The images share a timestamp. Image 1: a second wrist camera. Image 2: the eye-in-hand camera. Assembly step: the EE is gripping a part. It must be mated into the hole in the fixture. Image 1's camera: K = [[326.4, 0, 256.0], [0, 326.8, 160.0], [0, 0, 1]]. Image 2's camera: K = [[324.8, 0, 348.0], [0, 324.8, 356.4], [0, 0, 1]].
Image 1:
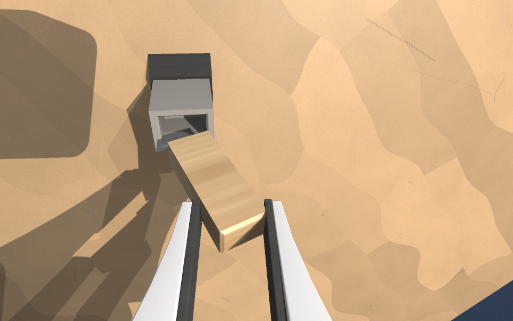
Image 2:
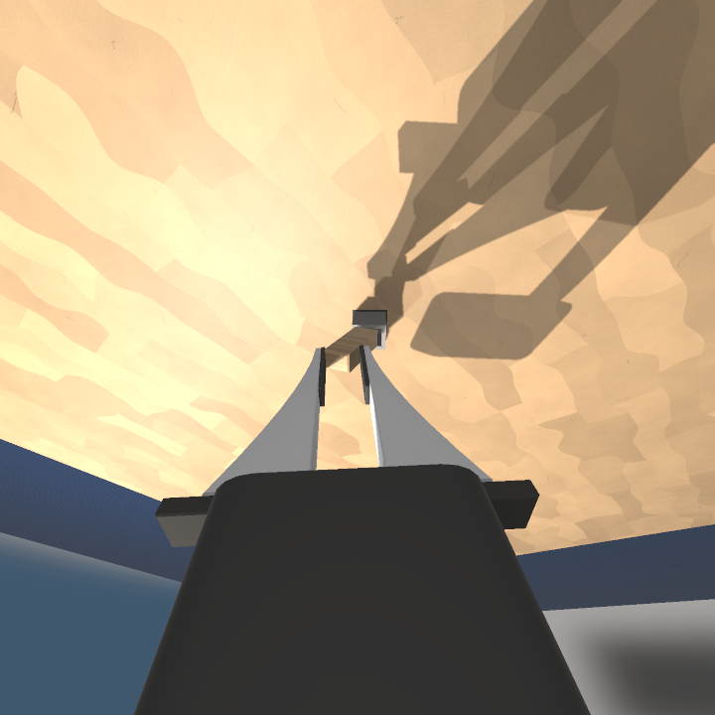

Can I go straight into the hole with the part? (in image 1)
No. Swing the part's tail end 21° to the left and 3° toward the viewer, pivoting on its tip. Shift the part 1.4 mm to the left and 3.4 mm toward the viewer. Then slide it straight in.
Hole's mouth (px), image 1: [183, 130]
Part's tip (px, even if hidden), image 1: [188, 146]
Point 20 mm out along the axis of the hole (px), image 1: [184, 166]
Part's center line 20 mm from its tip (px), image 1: [212, 183]
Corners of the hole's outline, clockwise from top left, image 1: [157, 117], [206, 115], [207, 142], [162, 145]
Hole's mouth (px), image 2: [368, 337]
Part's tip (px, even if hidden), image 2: [366, 335]
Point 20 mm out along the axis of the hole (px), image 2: [368, 351]
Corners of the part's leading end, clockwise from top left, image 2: [357, 327], [376, 330], [376, 343], [357, 340]
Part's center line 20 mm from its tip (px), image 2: [353, 346]
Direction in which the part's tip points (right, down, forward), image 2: [0.43, -0.38, 0.82]
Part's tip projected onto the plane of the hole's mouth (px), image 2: [367, 332]
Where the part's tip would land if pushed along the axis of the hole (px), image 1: [188, 138]
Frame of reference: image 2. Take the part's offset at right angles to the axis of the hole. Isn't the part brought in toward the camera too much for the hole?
Yes
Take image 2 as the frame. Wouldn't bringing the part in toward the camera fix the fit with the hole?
No
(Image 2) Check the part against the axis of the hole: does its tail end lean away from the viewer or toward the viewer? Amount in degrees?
3° toward
